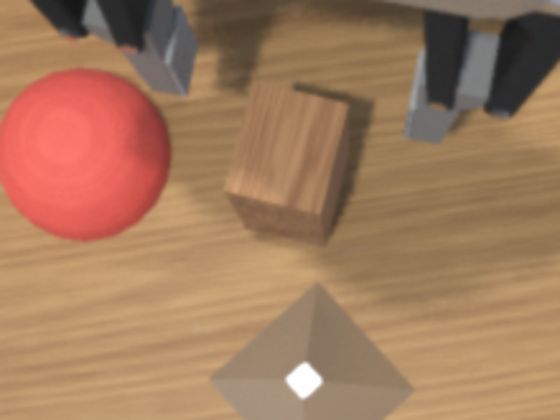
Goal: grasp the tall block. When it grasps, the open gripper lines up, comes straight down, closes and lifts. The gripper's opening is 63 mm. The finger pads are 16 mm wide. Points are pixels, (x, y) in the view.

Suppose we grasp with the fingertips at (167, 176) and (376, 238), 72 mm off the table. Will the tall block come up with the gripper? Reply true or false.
false
